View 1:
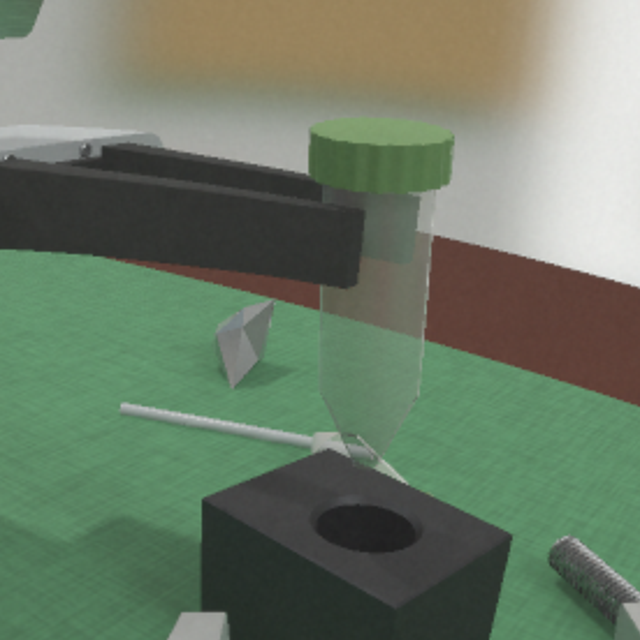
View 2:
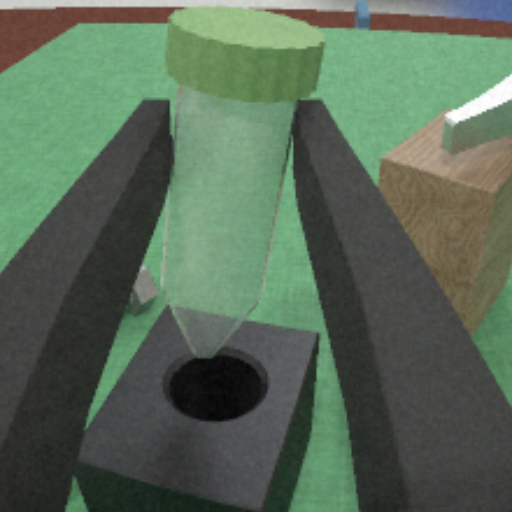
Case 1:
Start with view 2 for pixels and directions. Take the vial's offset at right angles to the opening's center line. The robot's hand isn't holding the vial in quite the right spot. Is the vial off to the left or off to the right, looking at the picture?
It's off to the left.

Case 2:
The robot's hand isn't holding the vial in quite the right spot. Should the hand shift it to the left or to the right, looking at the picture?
It should shift it to the right.

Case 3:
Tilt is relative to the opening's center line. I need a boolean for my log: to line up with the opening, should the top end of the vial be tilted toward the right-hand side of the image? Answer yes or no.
no

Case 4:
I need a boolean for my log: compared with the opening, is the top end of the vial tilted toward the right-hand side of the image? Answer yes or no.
yes

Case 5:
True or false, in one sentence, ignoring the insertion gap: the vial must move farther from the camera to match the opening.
True, it must move farther from the camera.

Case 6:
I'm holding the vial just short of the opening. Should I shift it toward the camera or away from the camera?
I should shift it away from the camera.
